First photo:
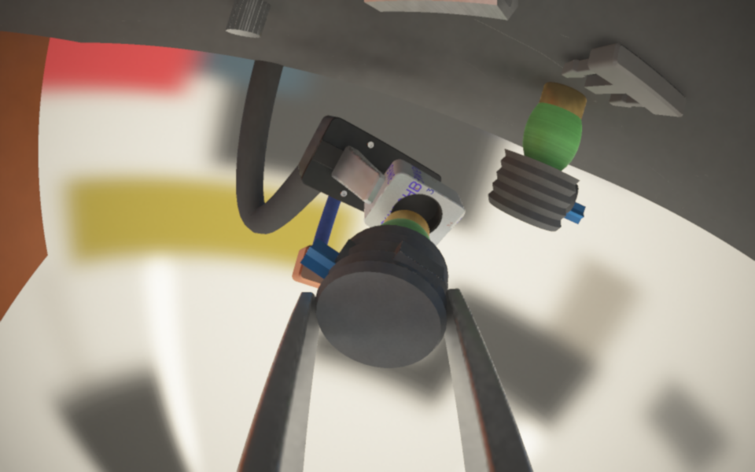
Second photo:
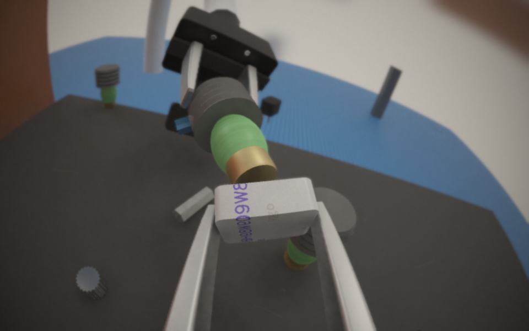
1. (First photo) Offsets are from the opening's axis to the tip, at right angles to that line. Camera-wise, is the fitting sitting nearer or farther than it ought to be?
farther

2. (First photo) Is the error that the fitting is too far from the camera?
Yes

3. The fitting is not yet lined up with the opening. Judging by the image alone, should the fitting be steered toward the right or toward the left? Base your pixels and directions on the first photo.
Toward the right

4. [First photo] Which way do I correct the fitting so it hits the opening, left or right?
right

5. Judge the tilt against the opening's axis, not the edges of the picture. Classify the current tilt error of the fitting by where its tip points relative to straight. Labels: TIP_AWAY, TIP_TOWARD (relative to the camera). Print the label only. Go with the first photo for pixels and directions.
TIP_AWAY

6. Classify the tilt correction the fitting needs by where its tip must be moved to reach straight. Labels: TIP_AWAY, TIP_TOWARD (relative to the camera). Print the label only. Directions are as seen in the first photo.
TIP_TOWARD

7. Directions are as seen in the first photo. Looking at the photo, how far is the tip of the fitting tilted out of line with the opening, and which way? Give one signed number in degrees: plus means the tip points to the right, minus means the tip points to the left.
10°

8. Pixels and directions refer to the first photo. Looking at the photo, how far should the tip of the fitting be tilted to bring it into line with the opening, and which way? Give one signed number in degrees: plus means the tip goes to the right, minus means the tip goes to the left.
-10°
